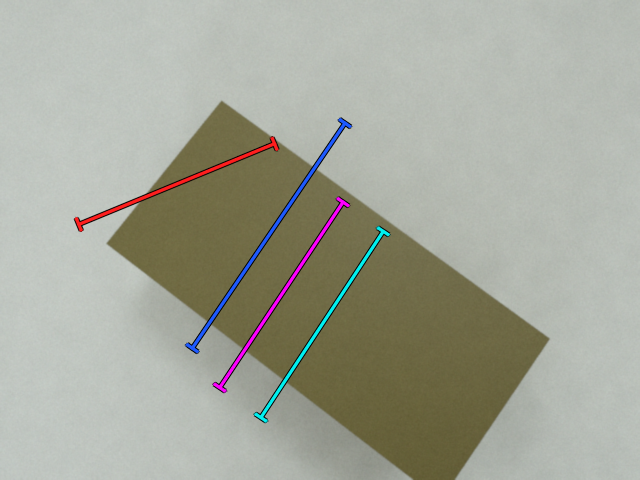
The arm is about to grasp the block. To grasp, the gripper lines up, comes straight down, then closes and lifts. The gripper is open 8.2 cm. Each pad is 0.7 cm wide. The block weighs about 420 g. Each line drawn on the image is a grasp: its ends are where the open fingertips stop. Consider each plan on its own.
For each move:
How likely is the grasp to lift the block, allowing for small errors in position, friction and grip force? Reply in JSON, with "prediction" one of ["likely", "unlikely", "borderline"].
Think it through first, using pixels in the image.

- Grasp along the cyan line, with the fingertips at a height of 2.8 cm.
Open fingertips: [260, 417] and [383, 231]
Way in: clear.
The fingers overlap it by 3.6 cm from their tips.
Width at the pads: 5.8 cm
Once gripped, the pads press on it head-on.
Weight: about 420 g
Center of mass: [324, 294], 0.6 cm horizontally from the middle of where it's gripped
The pads can hold that.
Answer: {"prediction": "likely"}

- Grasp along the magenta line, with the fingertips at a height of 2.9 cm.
Open fingertips: [219, 387] and [343, 202]
Way in: clear.
The fingers overlap it by 3.4 cm from their tips.
Width at the pads: 5.8 cm
Once gripped, the pads press on it head-on.
Weight: about 420 g
Center of mass: [324, 294], 1.4 cm horizontally from the middle of where it's gripped
The pads can hold that.
Answer: {"prediction": "likely"}
